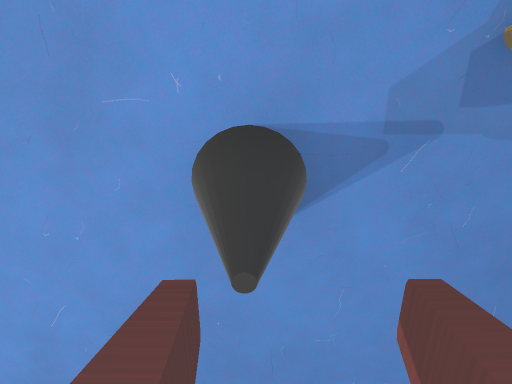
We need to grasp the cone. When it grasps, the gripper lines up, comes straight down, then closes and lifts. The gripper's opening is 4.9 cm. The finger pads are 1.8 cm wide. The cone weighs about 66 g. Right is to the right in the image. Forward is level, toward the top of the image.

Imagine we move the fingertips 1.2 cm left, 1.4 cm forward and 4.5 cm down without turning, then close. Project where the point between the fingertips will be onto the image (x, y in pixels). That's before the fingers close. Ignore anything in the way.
[251, 180]

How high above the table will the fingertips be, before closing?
5.6 cm

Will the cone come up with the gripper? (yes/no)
no

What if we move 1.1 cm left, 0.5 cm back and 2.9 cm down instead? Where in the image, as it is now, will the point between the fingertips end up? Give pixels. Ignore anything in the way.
[253, 254]

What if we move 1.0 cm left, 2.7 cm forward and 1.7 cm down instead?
[256, 179]

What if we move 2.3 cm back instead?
[295, 376]
